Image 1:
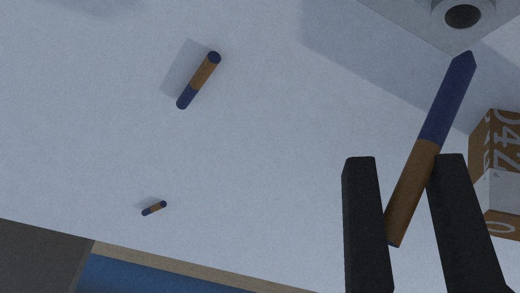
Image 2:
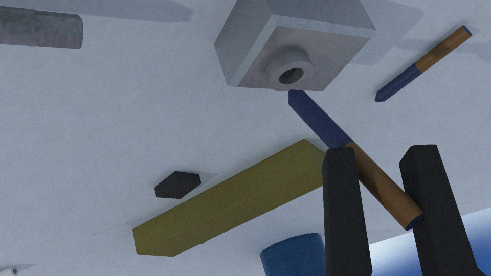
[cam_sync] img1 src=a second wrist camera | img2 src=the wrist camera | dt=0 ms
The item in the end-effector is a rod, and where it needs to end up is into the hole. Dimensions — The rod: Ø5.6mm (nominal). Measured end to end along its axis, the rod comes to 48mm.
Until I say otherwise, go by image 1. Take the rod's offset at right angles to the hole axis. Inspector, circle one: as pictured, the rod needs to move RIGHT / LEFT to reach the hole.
Left
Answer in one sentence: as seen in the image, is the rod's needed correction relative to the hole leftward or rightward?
Its needed correction is leftward.
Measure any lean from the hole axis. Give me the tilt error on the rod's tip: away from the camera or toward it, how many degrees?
Toward the camera, 7°
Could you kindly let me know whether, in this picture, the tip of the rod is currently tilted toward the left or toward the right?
The tip is tilted toward the right.
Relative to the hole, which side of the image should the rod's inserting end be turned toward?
Left
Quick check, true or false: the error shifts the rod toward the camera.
False
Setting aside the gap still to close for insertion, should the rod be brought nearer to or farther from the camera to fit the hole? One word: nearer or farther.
nearer
